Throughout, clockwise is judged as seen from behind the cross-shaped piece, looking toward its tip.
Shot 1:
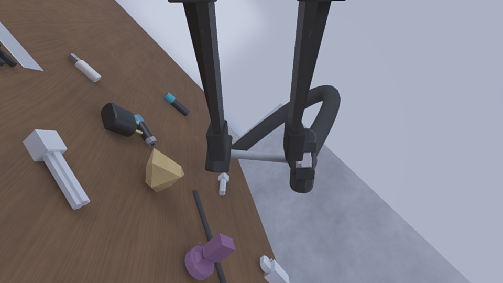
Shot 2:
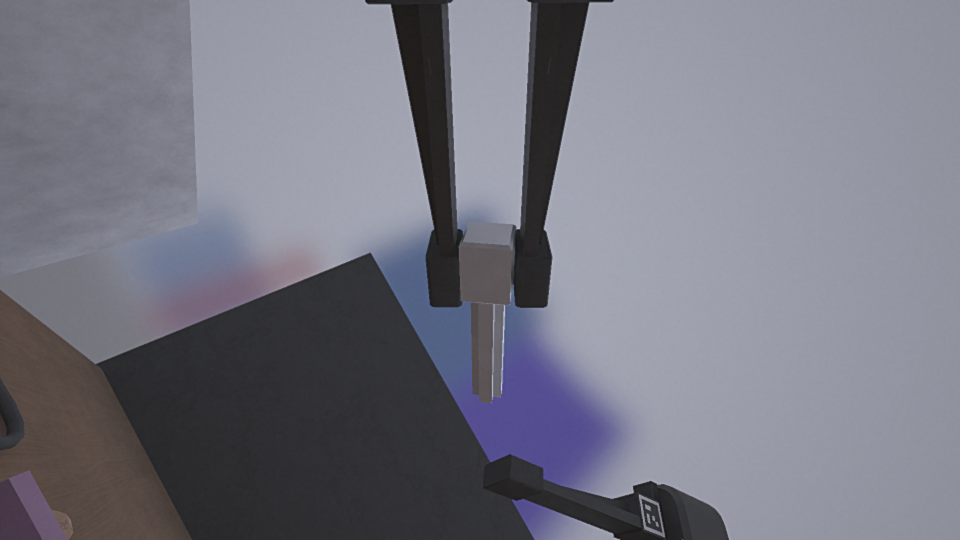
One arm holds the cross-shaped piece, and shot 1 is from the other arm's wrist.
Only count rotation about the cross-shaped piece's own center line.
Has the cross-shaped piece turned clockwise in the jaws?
yes
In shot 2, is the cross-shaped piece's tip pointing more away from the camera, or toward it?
away
